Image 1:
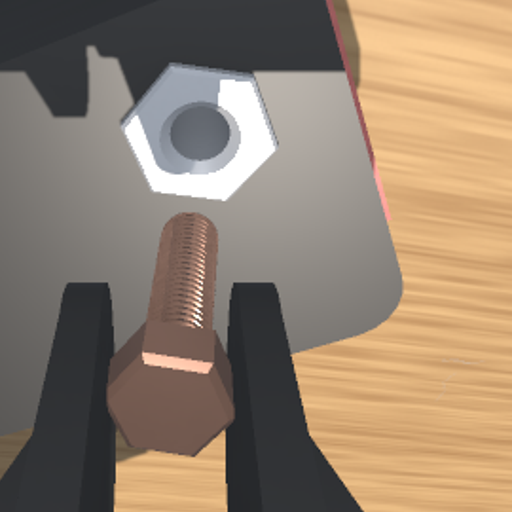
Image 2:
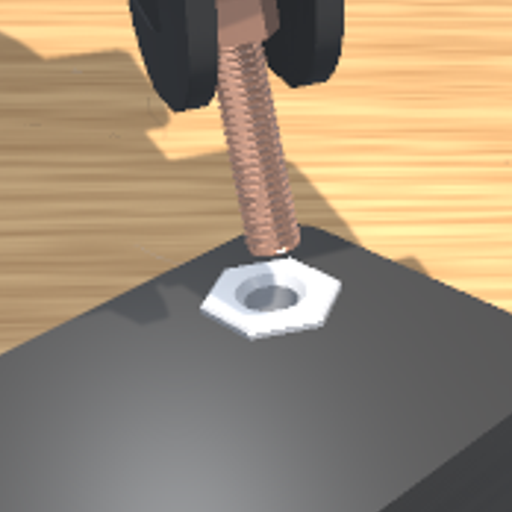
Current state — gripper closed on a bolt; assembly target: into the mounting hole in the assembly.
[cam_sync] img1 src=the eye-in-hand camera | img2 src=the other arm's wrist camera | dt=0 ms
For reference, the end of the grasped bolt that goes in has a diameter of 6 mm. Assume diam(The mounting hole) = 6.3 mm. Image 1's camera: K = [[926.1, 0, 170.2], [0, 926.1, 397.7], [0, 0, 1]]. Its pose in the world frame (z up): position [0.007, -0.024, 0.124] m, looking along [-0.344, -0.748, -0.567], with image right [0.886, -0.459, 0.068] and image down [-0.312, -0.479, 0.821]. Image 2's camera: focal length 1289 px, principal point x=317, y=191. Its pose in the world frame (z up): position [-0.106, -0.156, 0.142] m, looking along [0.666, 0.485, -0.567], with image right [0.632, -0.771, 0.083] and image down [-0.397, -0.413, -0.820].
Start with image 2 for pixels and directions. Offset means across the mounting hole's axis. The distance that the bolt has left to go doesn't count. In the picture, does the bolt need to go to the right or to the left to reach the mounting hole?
It needs to go to the left.
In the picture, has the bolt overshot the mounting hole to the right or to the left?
It has overshot to the right.
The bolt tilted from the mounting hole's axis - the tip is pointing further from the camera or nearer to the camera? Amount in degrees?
Nearer, 6.4°
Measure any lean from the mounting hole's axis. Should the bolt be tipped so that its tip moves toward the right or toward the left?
Its tip should move toward the left.
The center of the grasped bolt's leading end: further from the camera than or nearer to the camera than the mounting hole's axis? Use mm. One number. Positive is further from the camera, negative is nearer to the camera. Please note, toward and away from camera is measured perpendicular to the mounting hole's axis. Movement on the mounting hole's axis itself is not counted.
-5.7
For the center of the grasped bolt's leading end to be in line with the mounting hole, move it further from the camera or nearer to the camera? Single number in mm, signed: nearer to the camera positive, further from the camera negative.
-5.7
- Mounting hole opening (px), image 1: x=200, y=139
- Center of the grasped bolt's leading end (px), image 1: x=189, y=237
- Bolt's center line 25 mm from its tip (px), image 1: x=172, y=382
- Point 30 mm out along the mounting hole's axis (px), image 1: x=208, y=329
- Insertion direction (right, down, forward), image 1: [0.00, -0.71, 0.70]
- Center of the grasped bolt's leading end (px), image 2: x=274, y=245
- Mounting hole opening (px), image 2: x=271, y=291
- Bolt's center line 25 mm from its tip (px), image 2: x=229, y=22
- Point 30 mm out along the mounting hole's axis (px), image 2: x=252, y=47
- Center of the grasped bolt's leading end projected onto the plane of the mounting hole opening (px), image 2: x=279, y=318
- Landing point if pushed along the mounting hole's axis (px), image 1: x=188, y=186
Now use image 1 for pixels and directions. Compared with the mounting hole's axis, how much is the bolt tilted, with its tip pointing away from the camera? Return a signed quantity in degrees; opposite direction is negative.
8.4
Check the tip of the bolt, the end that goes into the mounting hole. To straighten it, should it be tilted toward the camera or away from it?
Toward the camera
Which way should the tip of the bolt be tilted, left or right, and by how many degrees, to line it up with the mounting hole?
Left, 3.8 degrees
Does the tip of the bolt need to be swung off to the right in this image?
No.
